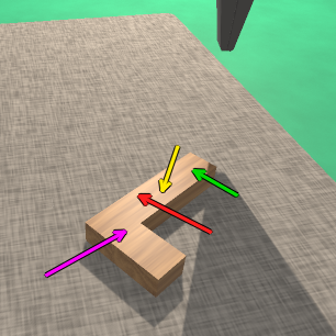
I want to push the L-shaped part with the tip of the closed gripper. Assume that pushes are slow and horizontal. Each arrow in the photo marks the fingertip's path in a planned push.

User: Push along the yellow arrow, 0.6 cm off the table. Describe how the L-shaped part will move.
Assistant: It slides, and turns clockwise by about 20° (seen from above).
